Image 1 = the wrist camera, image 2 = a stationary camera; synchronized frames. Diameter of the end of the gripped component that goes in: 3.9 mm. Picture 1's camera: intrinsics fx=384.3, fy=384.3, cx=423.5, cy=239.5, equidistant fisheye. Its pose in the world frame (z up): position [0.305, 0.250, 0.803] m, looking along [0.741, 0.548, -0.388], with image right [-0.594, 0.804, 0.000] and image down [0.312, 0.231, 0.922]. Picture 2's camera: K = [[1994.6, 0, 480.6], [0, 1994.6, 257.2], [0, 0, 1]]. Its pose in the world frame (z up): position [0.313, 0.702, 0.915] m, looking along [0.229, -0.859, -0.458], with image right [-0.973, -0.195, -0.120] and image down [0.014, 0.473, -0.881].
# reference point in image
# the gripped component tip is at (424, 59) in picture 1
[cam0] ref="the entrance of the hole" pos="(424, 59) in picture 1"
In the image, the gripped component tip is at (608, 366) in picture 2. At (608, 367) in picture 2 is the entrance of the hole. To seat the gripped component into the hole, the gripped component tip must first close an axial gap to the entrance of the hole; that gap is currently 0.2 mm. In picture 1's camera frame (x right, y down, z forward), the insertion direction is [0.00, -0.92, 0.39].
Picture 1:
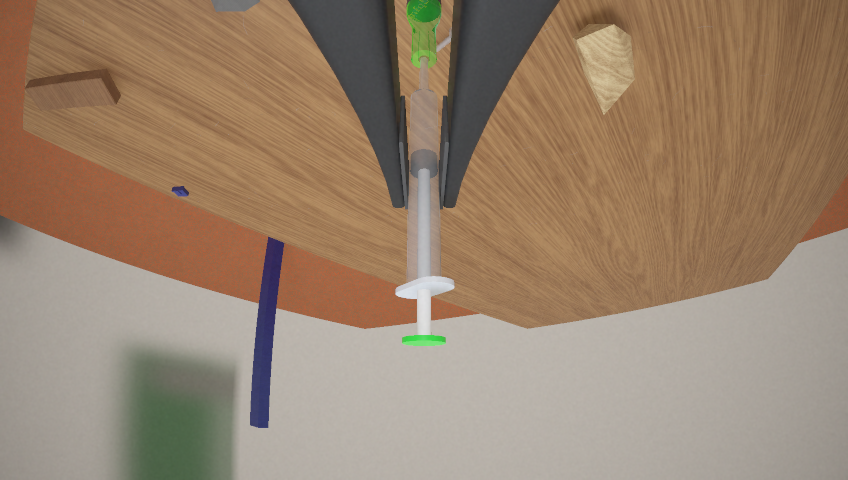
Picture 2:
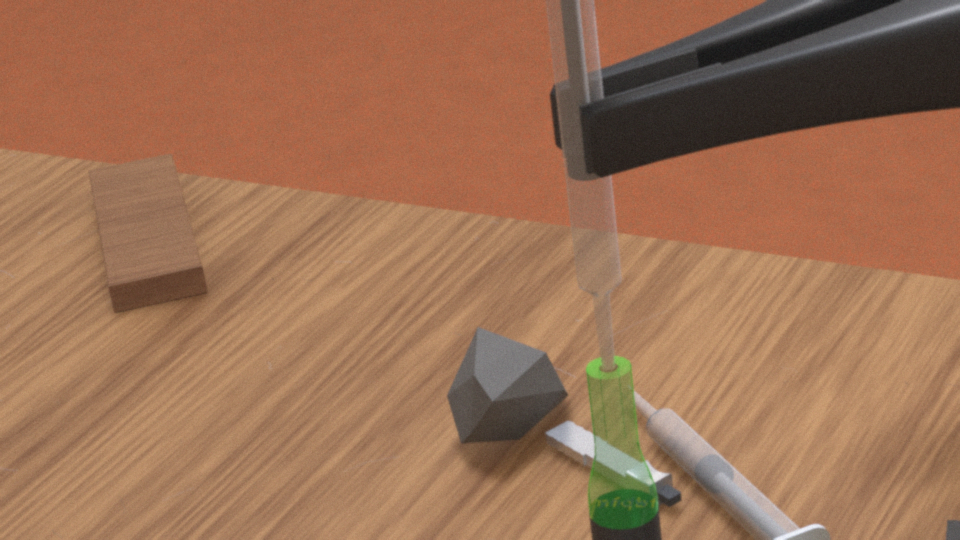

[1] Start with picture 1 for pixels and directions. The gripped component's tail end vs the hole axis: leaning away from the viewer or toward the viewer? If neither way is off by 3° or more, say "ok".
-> ok
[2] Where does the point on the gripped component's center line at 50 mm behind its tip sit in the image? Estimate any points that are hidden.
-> (424, 157)
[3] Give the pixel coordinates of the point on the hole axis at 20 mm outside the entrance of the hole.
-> (424, 93)
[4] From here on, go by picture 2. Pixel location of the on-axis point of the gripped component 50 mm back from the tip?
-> (587, 171)
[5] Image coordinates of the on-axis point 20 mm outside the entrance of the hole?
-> (600, 291)
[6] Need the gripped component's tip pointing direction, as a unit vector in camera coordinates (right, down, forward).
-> [0.12, 0.88, 0.46]
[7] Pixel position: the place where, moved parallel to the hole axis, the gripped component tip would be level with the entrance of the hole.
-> (608, 367)
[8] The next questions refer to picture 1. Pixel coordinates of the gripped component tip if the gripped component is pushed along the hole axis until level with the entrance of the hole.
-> (424, 59)
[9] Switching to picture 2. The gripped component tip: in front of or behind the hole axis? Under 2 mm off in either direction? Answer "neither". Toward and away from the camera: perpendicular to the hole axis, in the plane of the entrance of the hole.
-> neither
